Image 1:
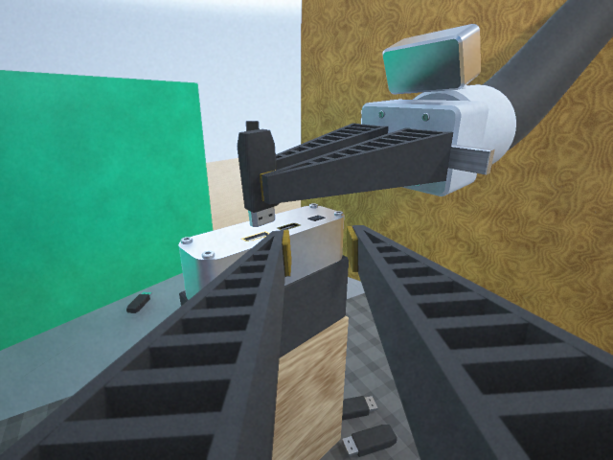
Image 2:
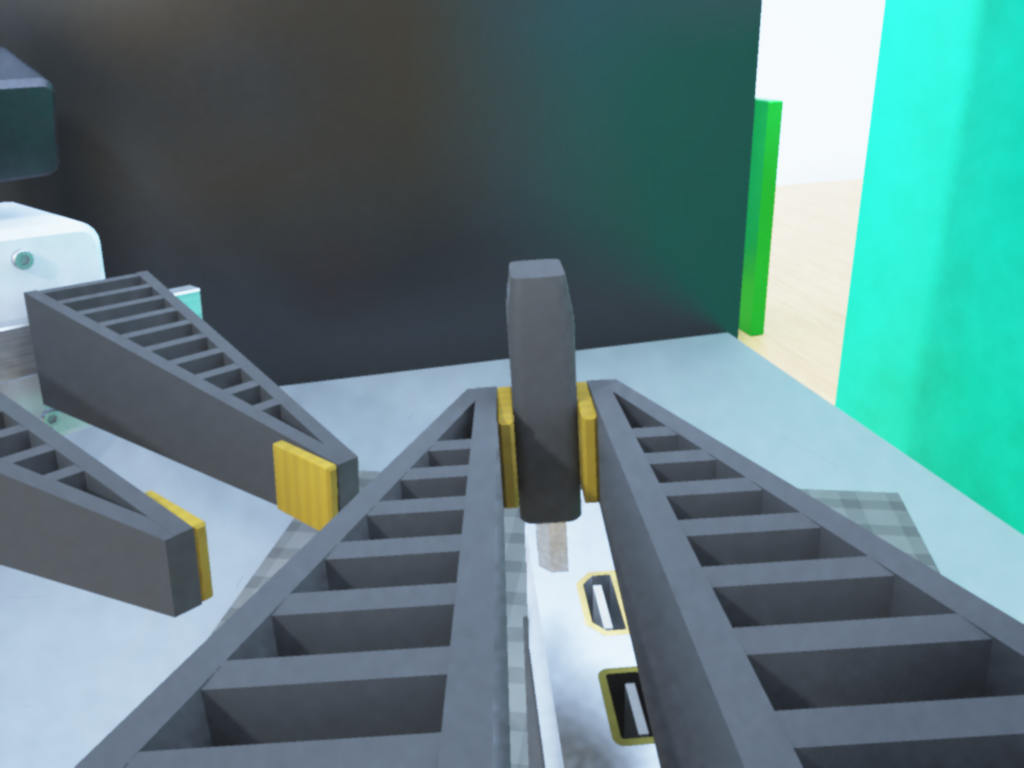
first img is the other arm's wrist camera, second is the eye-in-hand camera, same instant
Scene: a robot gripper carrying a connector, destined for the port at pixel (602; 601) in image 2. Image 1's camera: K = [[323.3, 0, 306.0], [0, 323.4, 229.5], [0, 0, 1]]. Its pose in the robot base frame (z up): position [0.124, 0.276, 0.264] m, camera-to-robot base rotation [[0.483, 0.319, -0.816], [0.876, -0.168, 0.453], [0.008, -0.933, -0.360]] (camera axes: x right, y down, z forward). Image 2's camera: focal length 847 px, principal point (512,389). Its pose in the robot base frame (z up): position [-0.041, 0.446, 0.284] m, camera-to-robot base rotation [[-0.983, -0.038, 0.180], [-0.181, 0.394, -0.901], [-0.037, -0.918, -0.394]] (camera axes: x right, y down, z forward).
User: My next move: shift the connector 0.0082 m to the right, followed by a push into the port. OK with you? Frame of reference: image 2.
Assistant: Not yet. Tilt the connector's tail end 4° toward the viewer, pivoting on its bottom. Roll it 3° anticlockwise, as seen from its tail end. Then make that move, and slide it straight in.
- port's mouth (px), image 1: (256,236)
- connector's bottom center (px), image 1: (263,223)
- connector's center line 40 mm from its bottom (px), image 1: (255,143)
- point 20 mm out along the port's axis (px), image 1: (255,201)
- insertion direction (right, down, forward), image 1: [-0.01, 0.93, 0.36]
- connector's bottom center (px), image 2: (551,550)
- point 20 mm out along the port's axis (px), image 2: (603,496)
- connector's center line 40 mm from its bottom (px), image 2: (538,306)
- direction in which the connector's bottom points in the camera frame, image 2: [0.06, 0.95, 0.32]
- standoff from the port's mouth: 0.0102 m
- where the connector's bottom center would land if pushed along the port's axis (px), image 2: (552,602)
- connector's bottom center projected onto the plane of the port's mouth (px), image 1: (264,241)
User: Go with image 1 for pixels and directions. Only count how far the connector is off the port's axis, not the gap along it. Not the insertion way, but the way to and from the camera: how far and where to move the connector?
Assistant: 7.2 mm farther from the camera
